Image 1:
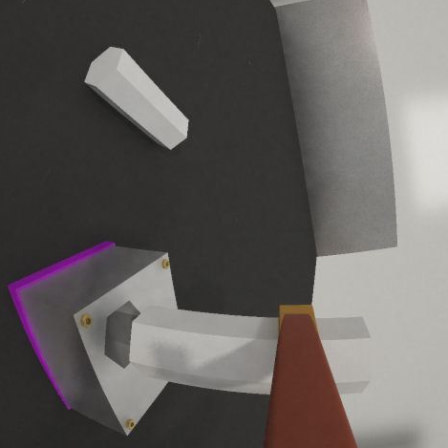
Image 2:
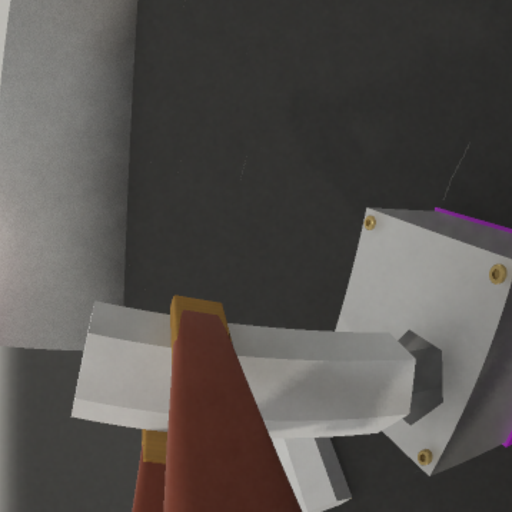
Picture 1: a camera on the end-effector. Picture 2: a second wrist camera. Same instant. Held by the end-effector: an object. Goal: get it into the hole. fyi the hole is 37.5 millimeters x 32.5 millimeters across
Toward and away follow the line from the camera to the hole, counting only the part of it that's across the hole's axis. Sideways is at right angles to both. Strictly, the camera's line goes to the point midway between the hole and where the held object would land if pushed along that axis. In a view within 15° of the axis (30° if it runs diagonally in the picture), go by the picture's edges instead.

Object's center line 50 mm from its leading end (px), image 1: (247, 355)

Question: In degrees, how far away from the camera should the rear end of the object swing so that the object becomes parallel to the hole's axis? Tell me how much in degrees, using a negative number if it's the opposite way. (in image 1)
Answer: -7.3

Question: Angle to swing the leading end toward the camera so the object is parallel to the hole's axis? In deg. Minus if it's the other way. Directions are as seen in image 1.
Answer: -7.3
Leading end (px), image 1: (146, 340)

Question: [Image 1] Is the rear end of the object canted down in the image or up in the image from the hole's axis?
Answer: Up

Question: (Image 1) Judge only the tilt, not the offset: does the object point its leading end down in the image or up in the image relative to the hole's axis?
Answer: Down
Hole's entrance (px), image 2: (410, 377)
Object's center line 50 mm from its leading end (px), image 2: (251, 382)
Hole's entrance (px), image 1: (126, 335)
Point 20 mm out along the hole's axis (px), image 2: (368, 386)
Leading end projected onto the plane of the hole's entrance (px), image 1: (126, 335)
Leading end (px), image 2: (384, 383)

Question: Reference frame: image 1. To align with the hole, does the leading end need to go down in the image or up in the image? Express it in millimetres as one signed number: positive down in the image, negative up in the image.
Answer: 0.0
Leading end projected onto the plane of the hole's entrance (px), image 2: (410, 377)
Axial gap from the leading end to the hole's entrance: 12.8 mm
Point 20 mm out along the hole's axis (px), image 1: (158, 343)

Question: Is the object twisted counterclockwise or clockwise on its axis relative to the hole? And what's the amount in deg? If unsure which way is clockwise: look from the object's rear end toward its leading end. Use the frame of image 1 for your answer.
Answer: Clockwise, 3.8°

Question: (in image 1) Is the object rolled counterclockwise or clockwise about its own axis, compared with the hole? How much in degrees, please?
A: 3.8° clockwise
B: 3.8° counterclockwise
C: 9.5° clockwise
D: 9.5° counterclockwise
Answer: A
